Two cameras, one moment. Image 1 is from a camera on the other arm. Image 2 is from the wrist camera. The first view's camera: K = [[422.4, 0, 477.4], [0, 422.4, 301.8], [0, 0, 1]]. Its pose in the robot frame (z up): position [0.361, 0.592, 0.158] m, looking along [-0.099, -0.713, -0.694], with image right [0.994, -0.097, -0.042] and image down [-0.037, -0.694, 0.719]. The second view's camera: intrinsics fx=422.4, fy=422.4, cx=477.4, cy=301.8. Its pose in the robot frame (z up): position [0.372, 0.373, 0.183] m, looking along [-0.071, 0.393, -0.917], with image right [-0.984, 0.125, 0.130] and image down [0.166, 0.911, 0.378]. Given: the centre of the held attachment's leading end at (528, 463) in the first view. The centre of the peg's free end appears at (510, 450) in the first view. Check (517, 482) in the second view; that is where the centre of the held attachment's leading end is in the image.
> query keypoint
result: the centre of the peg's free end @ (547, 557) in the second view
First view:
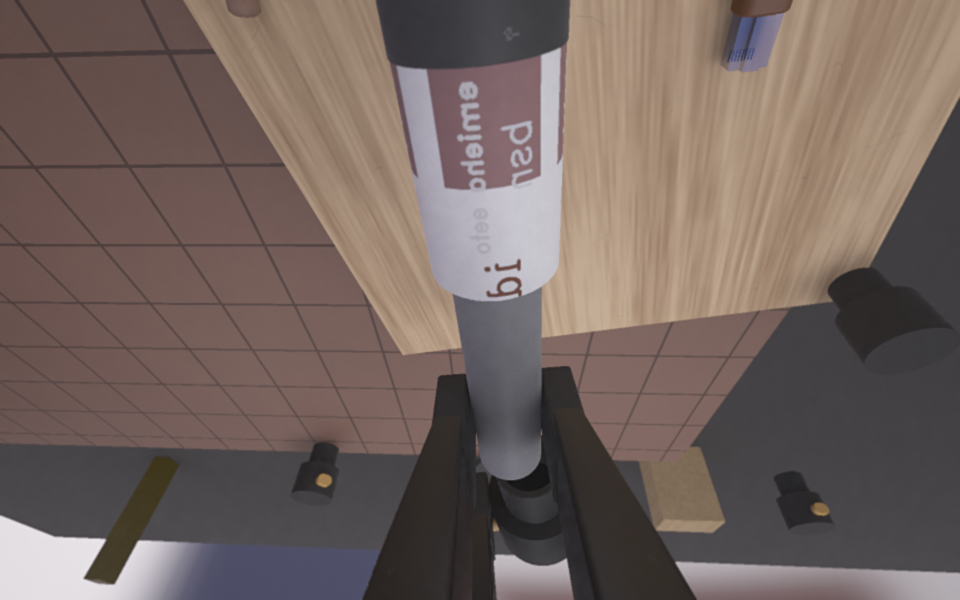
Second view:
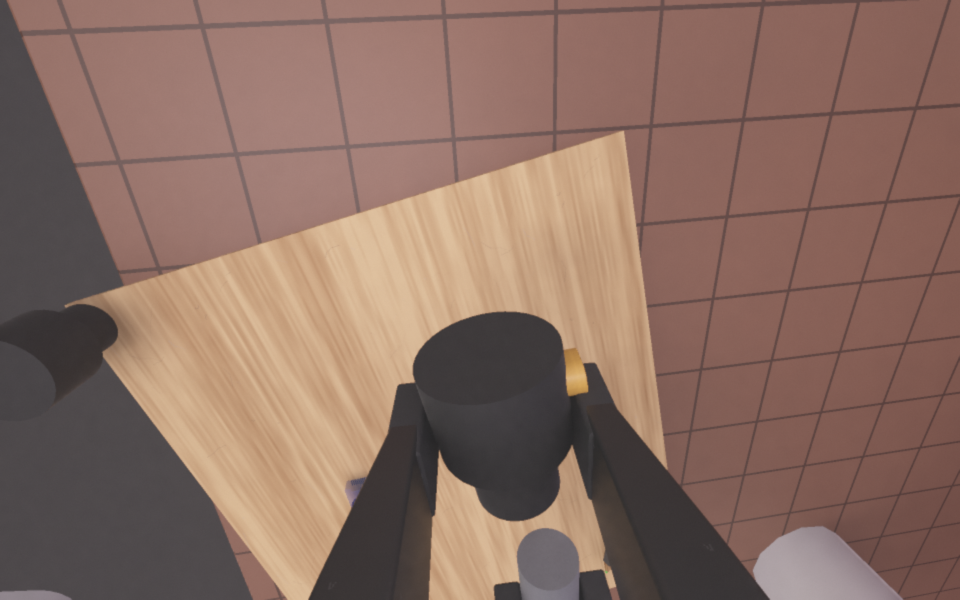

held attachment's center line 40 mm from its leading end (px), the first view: (539, 516)
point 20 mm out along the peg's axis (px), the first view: (513, 485)
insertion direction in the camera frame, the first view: [-0.09, -0.76, -0.65]
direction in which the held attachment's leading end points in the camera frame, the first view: [-0.18, -0.74, -0.64]
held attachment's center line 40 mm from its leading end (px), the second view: (488, 359)
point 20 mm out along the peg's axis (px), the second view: (544, 509)
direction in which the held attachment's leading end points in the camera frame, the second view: [0.20, 0.86, 0.47]
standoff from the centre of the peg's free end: 21 mm
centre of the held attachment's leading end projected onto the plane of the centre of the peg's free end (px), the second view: (522, 533)
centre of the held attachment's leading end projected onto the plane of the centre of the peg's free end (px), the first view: (527, 424)
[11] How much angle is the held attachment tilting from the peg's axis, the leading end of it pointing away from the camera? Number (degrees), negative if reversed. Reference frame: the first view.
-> -1
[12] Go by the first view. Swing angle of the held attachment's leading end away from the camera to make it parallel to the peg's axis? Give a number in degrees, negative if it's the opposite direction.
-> 1
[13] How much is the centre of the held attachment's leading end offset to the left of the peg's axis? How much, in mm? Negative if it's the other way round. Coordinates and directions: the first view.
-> -5
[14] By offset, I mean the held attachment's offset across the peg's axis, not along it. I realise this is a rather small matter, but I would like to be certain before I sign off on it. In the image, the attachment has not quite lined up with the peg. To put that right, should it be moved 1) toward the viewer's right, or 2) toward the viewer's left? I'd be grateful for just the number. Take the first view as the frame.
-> 2
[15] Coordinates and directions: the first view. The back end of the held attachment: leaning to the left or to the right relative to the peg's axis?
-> right
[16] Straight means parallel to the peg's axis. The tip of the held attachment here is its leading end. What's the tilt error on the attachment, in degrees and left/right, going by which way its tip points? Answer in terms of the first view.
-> 5° left
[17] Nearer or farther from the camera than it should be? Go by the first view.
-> farther
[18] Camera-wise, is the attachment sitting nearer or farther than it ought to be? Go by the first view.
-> farther
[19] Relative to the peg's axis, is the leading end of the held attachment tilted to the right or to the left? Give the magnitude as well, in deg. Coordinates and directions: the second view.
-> right, 5 degrees
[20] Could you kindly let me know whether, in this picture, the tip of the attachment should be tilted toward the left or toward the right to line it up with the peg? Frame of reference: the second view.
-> The tip should be tilted toward the left.
